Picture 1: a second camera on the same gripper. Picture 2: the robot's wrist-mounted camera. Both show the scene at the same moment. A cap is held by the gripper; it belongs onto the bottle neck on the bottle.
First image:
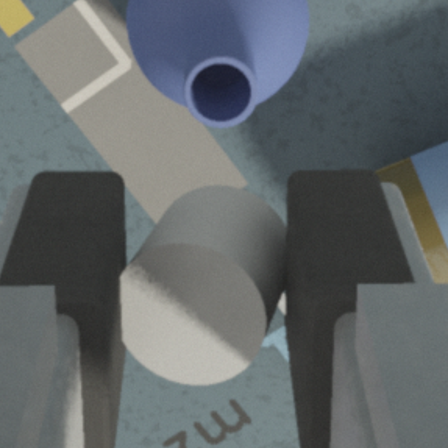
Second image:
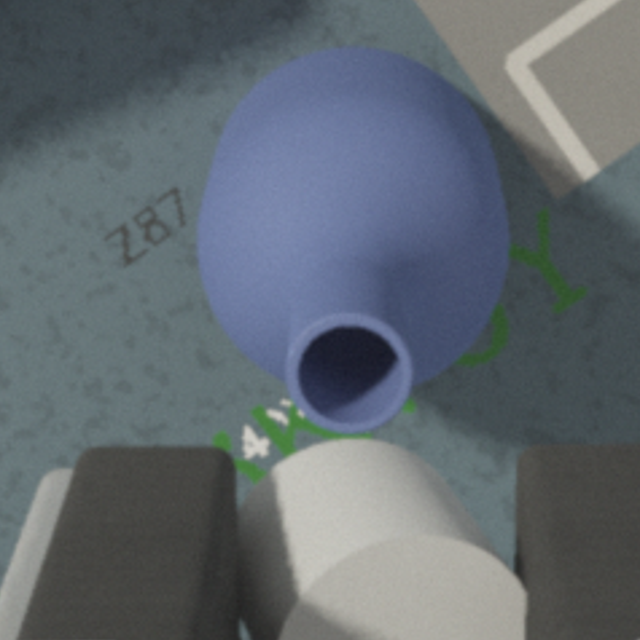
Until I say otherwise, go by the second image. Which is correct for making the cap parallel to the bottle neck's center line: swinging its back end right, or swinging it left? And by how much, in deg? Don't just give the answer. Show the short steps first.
Leading end at (345, 551)
10 mm back along its center line: (383, 617)
If it were straight, that would be at (343, 619)
The difference has a component of 39.7 px right
At about 17.22 px/mm, that's 39.7 / 17.22 = 2.3 mm
Its back end leans asin(2.3 / 10) = 13° that way, so its leading end points left
Answer: left, 13 degrees

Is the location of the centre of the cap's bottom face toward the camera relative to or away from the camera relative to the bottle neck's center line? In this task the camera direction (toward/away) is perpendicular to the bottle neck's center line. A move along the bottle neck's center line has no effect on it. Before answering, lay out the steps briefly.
The second image: leading end at (345, 551), bottle neck at (349, 374)
The first image: leading end at (224, 250), bottle neck at (220, 92)
Let g be the gap along the axis, d the offset away from the second image's camera, and s the offset to the right in the second image
s ≈ 0.0 mm
In the second image it looks 11.0 mm out along the axis: 0.32 g + 0.95 d = 11.0
In the first image it looks 16.9 mm out along the axis: 0.3 g - 0.95 d - 0.07 s = 16.9
Solving: g = 45.0 mm, d = -3.6 mm
Answer: toward
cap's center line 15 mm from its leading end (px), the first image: (191, 311)
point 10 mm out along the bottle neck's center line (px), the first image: (221, 115)
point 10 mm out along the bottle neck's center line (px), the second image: (348, 416)
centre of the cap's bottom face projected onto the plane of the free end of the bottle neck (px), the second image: (351, 331)
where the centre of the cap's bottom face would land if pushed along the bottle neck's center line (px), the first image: (219, 118)

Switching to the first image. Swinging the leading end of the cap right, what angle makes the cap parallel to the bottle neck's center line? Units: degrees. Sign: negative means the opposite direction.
-13

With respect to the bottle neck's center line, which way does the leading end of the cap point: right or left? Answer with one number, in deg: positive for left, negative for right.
-13
